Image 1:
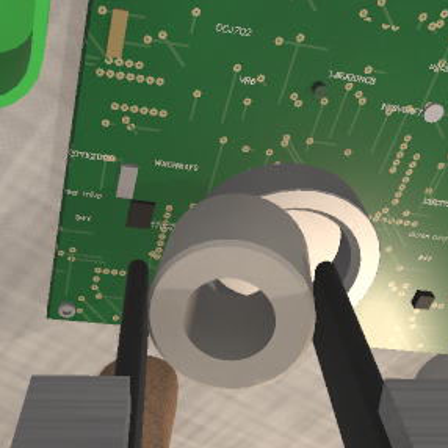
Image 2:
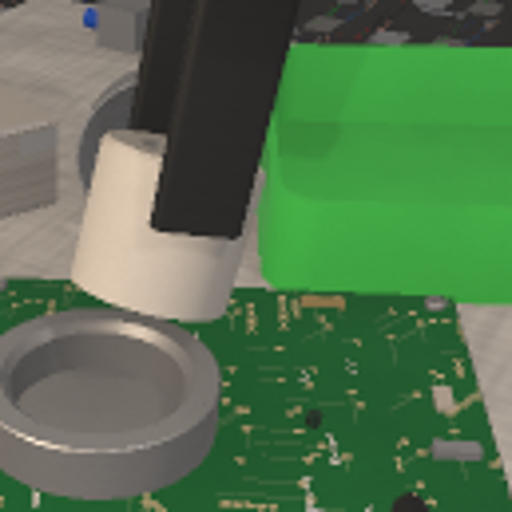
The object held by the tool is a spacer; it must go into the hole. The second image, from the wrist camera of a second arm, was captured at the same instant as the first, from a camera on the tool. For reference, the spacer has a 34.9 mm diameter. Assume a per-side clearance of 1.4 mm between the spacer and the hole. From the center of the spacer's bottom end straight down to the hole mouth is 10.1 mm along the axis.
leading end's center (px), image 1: [236, 261]
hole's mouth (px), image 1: [283, 272]
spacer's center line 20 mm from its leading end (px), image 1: [231, 297]
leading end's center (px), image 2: [148, 291]
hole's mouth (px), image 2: [97, 373]
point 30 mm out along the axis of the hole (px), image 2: [98, 248]
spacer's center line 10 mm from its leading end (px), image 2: [159, 247]
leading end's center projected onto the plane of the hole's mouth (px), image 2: [146, 330]
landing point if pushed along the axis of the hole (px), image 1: [229, 237]
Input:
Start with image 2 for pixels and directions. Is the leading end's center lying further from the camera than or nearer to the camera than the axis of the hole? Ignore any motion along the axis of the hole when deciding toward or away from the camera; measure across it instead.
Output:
further
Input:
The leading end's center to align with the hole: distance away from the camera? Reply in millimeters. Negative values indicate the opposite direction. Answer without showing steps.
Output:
-17
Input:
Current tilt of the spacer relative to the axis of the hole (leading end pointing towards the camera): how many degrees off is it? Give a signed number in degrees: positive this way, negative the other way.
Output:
+15
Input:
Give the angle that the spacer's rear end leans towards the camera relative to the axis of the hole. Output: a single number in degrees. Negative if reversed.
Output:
-15
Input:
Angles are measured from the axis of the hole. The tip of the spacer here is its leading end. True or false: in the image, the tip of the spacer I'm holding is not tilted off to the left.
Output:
False
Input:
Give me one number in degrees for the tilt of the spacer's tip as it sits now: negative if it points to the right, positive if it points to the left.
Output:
+12°
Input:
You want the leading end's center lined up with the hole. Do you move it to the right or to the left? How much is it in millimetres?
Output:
11 mm left
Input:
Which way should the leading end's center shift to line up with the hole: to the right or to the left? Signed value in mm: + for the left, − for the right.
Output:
+11
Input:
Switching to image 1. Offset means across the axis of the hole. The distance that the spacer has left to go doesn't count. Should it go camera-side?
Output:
No.
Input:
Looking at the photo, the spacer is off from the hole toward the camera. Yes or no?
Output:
Yes
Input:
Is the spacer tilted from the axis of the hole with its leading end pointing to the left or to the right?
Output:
right
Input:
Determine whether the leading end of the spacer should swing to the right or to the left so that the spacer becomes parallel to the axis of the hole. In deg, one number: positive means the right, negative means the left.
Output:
-8
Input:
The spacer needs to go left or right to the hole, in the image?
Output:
Right
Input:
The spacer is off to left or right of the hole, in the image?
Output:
Left
